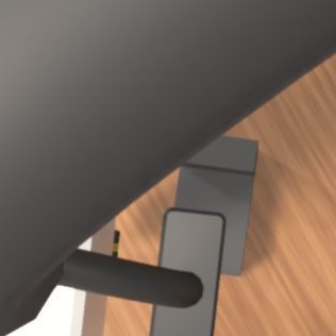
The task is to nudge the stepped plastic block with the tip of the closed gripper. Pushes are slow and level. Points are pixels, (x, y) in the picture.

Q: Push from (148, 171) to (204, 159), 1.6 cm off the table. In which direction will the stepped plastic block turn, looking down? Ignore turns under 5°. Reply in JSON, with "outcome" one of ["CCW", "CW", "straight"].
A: {"outcome": "CW"}
